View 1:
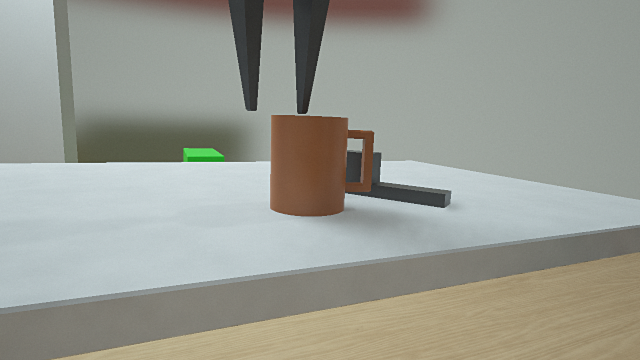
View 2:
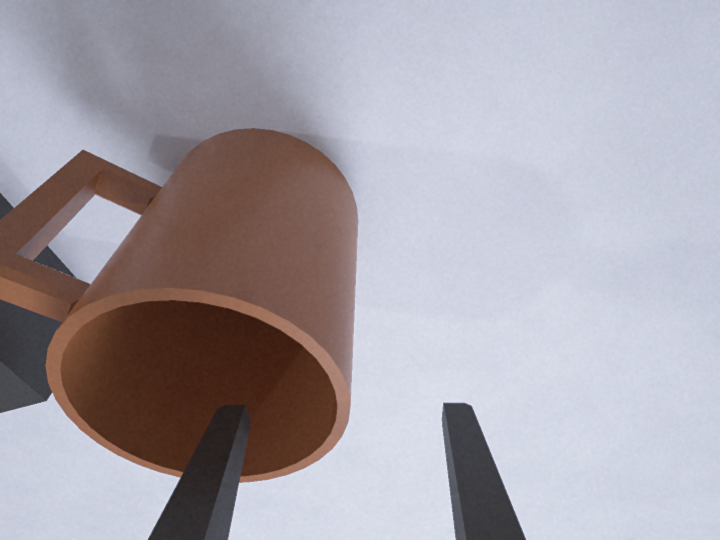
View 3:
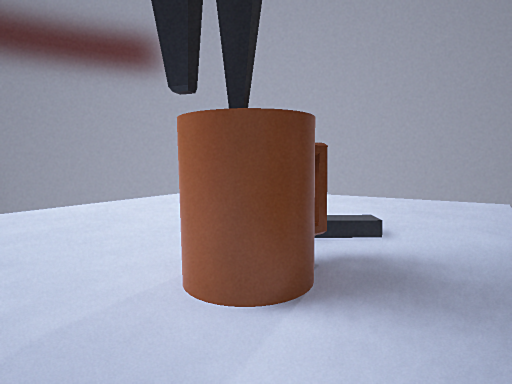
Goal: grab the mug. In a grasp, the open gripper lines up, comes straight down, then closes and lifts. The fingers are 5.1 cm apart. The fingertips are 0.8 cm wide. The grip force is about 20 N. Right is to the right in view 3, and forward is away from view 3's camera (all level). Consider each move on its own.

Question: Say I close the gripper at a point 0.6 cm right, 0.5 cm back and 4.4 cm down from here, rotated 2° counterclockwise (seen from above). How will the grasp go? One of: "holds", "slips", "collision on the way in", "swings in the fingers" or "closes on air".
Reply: holds

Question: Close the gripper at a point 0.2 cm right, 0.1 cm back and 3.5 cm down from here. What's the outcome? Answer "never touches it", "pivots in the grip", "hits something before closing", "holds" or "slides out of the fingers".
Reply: holds

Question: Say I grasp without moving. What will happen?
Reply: The fingers miss it, and close on air.

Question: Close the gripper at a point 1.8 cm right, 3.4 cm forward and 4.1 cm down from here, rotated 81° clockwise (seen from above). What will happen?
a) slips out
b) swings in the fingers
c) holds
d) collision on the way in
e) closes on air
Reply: d

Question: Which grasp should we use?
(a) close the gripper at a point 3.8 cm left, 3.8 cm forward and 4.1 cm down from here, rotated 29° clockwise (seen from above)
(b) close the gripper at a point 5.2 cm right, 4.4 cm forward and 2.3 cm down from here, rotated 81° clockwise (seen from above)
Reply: (b)

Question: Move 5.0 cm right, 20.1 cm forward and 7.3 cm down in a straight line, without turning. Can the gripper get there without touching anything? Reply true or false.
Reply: false

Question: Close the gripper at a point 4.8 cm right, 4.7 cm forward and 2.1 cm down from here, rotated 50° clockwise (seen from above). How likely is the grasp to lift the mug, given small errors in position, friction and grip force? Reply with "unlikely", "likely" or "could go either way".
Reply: likely

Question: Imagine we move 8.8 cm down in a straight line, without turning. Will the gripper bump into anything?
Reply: No

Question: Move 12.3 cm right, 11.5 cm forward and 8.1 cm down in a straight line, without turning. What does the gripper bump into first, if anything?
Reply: The mug

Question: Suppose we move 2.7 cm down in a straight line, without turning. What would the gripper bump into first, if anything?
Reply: Nothing

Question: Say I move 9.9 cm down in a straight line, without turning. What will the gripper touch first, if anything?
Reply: The mug

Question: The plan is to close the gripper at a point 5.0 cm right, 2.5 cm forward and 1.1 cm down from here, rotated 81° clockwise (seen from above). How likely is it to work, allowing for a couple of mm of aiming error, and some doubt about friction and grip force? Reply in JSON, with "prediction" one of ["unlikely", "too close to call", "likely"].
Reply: {"prediction": "likely"}
